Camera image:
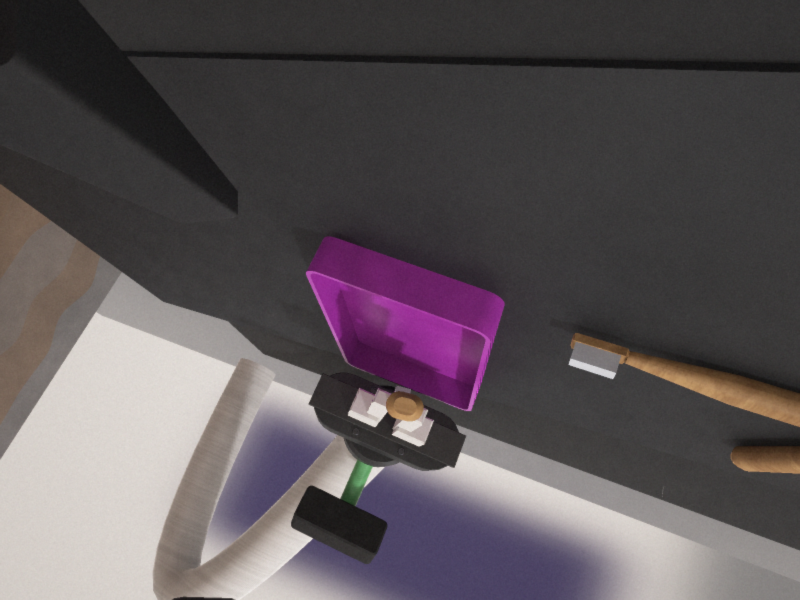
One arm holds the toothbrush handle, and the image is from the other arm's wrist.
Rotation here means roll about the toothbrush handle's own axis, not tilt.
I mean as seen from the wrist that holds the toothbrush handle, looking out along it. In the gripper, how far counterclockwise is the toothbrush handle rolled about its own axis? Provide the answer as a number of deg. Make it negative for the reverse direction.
-9
